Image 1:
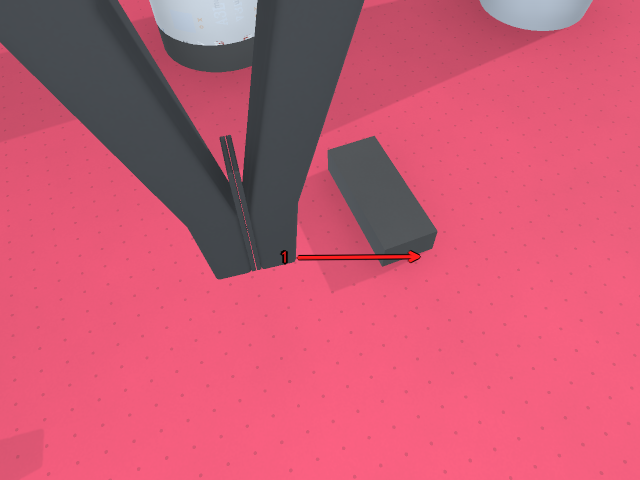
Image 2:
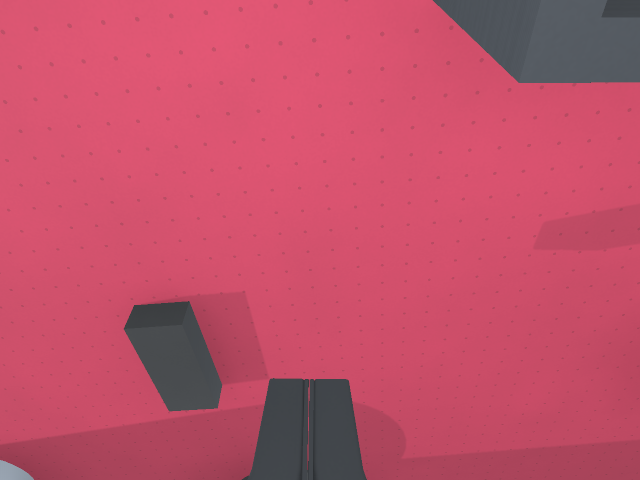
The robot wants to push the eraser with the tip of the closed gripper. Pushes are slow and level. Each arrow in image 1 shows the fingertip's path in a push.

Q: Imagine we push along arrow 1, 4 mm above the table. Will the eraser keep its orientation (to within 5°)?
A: No.
